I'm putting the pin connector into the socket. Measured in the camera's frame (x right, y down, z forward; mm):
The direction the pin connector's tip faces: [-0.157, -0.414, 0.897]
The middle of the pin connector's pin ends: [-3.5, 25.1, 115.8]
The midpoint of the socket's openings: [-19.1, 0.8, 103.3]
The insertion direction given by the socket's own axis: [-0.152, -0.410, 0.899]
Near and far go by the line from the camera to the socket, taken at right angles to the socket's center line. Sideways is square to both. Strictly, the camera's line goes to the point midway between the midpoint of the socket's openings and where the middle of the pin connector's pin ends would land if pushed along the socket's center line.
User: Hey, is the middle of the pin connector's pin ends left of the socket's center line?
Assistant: no

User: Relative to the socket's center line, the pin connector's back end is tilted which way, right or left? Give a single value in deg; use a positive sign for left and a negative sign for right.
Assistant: 0

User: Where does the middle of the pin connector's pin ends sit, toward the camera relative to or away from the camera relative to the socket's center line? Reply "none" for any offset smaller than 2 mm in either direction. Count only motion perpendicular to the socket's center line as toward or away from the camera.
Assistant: away

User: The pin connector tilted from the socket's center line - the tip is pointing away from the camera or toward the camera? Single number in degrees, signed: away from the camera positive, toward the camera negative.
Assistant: 0
